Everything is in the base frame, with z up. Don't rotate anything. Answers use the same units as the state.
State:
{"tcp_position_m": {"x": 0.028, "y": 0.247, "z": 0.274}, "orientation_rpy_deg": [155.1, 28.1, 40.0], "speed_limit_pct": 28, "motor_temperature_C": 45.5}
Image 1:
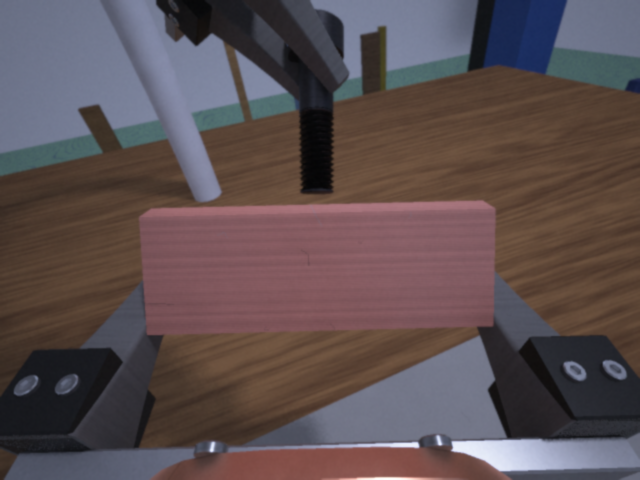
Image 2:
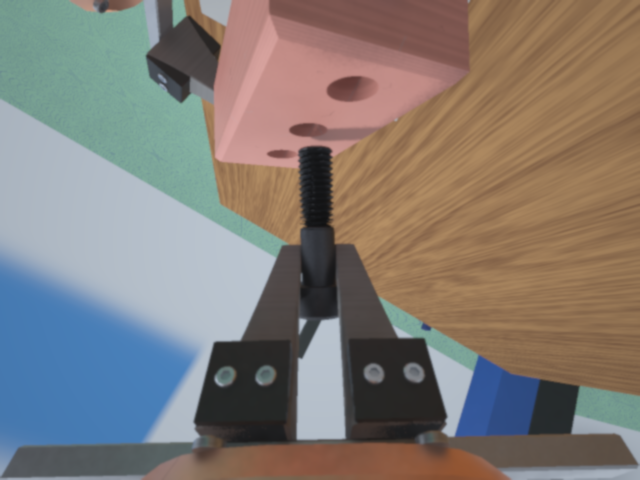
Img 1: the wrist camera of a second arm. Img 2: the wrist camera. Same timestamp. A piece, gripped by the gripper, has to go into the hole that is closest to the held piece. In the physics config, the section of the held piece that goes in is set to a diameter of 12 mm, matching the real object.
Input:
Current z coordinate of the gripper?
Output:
0.274
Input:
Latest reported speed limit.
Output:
28%
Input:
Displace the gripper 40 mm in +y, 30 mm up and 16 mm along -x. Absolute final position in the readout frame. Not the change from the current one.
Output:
{"x": 0.012, "y": 0.287, "z": 0.304}
